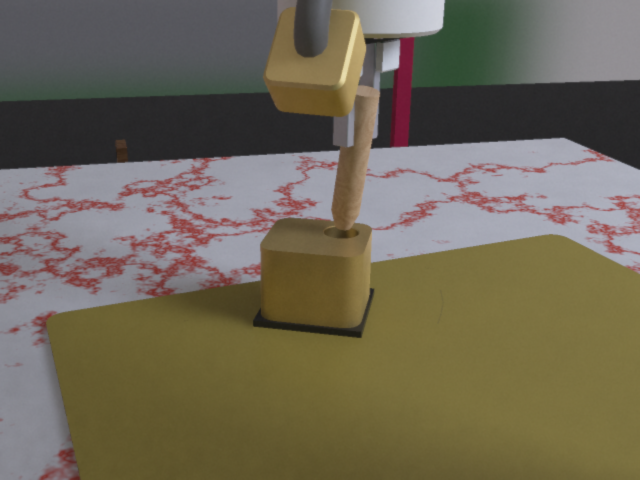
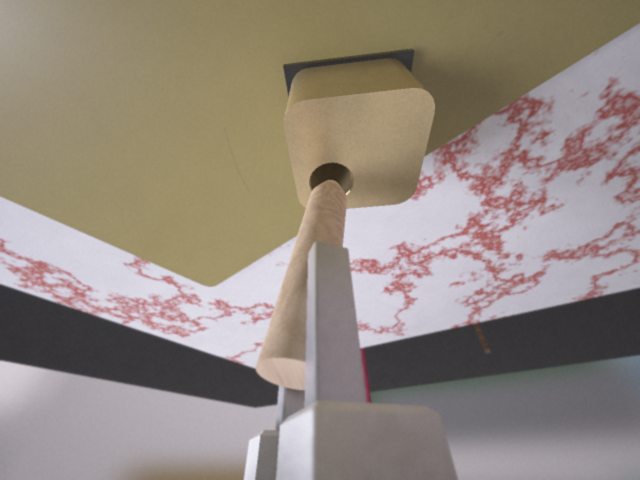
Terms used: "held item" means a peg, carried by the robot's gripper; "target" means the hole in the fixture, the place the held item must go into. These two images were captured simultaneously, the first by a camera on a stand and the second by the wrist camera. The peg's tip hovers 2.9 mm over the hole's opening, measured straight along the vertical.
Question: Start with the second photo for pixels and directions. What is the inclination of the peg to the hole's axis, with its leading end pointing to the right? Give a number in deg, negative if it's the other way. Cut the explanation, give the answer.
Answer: 8
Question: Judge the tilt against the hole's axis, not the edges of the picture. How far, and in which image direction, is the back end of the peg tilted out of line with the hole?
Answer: 8° to the left
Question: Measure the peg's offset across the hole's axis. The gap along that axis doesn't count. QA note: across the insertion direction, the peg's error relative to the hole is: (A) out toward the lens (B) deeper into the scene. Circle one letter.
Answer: B
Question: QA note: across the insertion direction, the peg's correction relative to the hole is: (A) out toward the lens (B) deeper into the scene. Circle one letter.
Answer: A
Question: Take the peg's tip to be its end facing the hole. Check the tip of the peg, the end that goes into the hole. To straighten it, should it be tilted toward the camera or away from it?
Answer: Toward the camera
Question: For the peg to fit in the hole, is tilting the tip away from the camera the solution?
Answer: No
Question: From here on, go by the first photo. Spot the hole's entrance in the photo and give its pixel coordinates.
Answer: (341, 231)
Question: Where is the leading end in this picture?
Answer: (342, 226)
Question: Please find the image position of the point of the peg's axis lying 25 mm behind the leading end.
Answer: (349, 186)
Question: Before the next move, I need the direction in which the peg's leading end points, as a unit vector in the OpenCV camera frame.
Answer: [-0.13, 0.85, 0.51]
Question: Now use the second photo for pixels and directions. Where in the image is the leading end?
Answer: (330, 189)
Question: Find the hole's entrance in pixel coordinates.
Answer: (331, 182)
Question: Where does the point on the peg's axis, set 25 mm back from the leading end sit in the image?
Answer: (323, 222)
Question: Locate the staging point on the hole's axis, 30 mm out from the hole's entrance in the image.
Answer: (335, 229)
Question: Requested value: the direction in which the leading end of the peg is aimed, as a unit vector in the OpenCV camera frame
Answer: [0.13, -0.65, 0.75]
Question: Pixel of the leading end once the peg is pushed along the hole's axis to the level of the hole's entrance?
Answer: (330, 185)
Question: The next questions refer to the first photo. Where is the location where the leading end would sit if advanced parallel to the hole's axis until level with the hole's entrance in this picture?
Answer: (342, 231)
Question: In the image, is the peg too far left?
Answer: No
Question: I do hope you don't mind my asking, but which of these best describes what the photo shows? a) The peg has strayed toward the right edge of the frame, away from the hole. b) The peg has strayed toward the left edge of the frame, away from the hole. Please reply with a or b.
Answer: a
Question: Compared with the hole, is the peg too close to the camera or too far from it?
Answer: Too far
